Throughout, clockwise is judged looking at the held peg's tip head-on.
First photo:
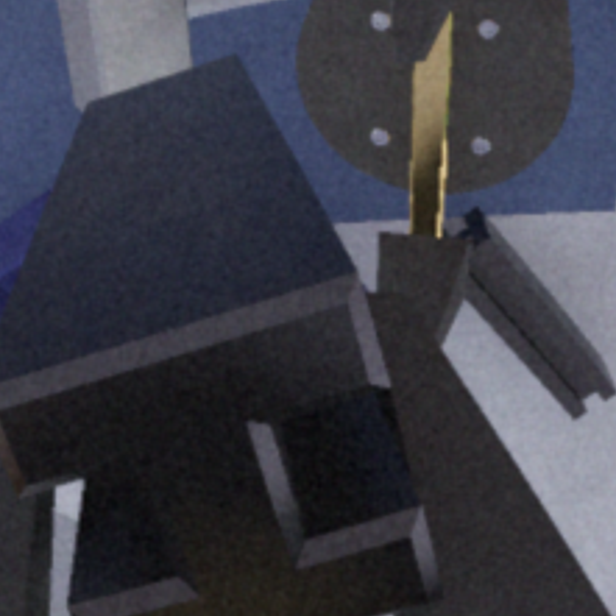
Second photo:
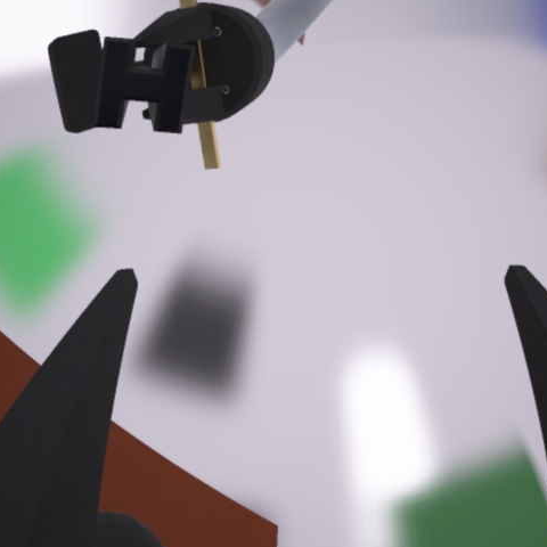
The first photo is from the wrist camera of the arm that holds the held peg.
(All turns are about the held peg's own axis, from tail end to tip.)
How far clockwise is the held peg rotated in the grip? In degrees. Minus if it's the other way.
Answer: +18

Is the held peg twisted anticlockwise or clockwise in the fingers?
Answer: Clockwise

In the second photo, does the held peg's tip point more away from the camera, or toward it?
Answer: Toward
